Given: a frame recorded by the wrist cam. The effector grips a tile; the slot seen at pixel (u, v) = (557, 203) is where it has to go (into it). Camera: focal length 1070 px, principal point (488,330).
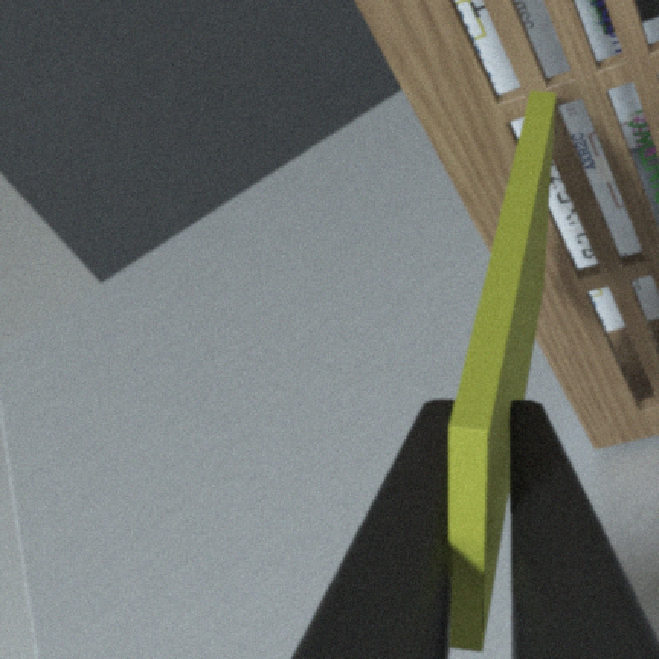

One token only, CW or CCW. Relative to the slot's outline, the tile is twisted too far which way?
CW
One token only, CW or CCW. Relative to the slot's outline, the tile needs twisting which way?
CCW
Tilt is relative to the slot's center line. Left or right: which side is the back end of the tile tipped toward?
Left
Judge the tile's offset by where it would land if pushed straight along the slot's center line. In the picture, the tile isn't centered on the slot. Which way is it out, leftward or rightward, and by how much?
Leftward, 3.8 mm
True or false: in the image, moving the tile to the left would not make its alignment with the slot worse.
False
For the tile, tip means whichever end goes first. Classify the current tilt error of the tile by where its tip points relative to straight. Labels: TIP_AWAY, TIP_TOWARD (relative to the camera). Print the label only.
TIP_AWAY
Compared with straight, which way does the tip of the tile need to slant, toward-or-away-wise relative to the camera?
Toward the camera
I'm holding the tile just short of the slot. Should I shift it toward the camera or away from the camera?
I should shift it away from the camera.
